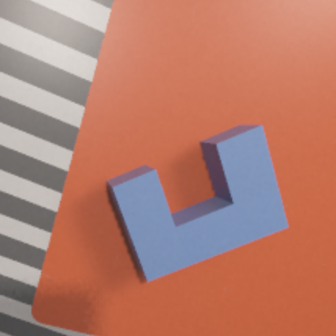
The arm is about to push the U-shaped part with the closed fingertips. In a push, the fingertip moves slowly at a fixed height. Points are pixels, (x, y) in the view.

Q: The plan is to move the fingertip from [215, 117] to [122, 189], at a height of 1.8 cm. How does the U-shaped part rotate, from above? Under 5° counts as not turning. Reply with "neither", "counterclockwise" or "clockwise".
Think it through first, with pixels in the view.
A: In the view, it goes mostly left.
The center of mass is at [195, 209].
The push's line passes above the center of mass.
Pushing left, above the center of mass, turns it counterclockwise.
Answer: counterclockwise
